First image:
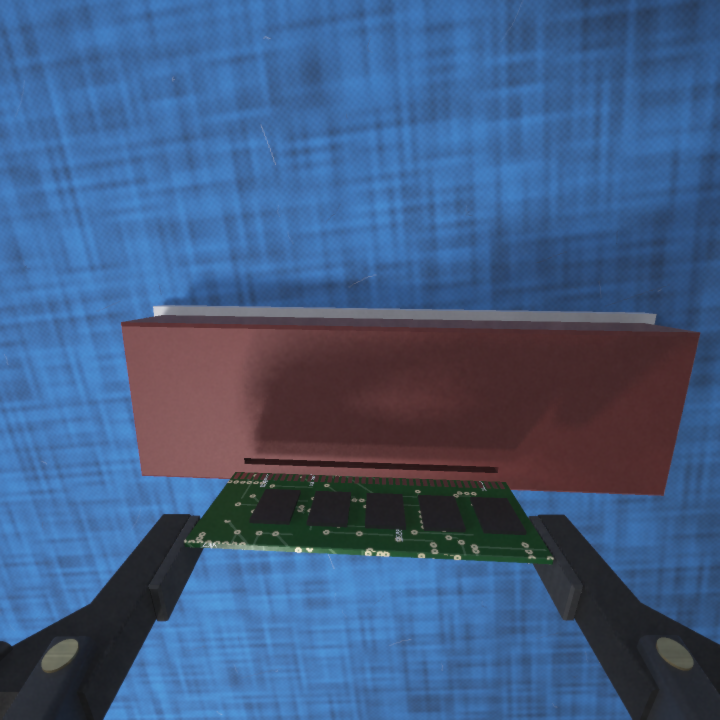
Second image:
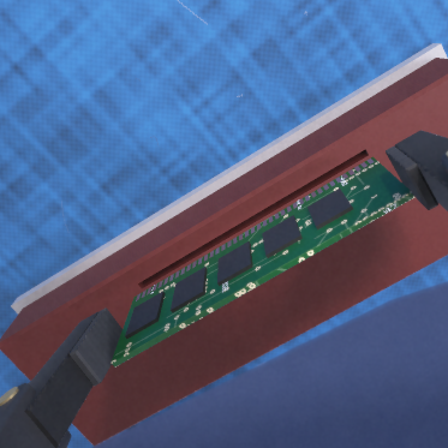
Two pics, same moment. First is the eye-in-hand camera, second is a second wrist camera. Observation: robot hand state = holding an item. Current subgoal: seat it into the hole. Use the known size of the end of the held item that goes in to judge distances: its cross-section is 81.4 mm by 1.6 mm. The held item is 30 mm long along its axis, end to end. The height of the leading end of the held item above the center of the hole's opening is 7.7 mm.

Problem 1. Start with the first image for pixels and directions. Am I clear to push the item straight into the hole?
Yes. It's lined up and straight, so slide it straight in.
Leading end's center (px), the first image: (368, 478)
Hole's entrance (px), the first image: (369, 465)
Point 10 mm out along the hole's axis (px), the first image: (368, 482)
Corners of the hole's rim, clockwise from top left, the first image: (248, 458), (494, 466), (493, 473), (248, 464)
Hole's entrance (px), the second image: (249, 221)
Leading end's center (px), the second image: (250, 231)
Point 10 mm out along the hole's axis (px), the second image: (250, 235)
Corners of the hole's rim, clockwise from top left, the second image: (141, 281), (361, 151), (365, 157), (145, 286)
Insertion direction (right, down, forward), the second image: [-0.04, -0.32, 0.95]
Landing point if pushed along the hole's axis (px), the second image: (249, 221)
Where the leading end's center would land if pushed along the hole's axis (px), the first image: (368, 465)
